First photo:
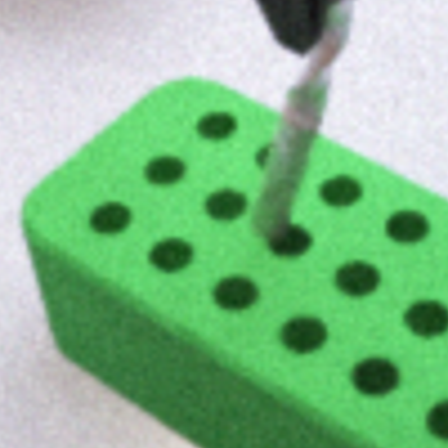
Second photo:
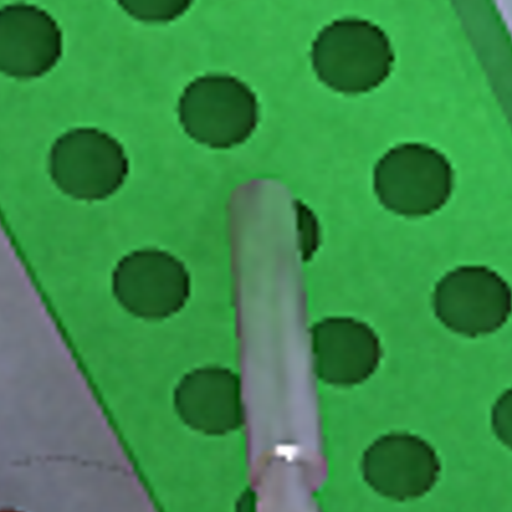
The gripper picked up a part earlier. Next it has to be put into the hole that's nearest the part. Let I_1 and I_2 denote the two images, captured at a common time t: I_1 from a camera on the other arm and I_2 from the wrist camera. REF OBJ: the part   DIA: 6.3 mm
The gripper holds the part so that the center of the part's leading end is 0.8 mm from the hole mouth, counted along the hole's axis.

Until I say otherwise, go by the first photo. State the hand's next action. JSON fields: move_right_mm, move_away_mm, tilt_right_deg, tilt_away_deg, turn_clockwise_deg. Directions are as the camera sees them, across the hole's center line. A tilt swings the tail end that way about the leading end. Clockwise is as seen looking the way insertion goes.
{"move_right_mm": 3.1, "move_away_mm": -2.8, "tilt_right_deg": -12, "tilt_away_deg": 10, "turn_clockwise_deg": 0}
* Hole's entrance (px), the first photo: (289, 241)
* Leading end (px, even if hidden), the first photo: (268, 226)
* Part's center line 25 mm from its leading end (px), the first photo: (295, 134)
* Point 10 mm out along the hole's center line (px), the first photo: (286, 197)
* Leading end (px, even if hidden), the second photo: (260, 200)
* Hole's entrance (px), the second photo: (280, 233)
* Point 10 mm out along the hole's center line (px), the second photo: (275, 291)
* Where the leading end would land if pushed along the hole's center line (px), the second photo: (260, 195)
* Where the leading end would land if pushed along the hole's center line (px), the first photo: (268, 229)
